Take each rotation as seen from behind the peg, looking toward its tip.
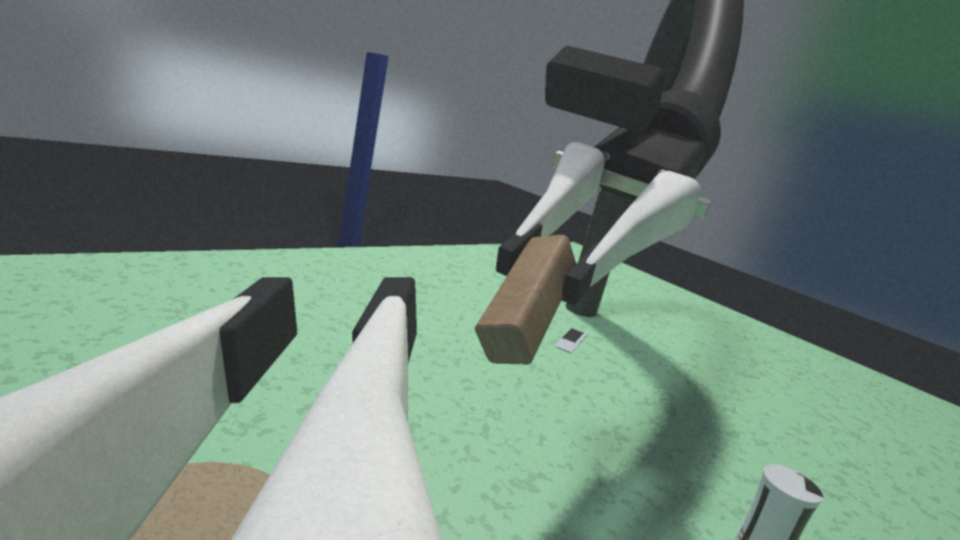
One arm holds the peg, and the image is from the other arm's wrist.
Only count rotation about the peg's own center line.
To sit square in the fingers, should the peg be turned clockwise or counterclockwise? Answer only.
Counterclockwise
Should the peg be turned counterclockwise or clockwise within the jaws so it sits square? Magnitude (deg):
Counterclockwise, 25 degrees
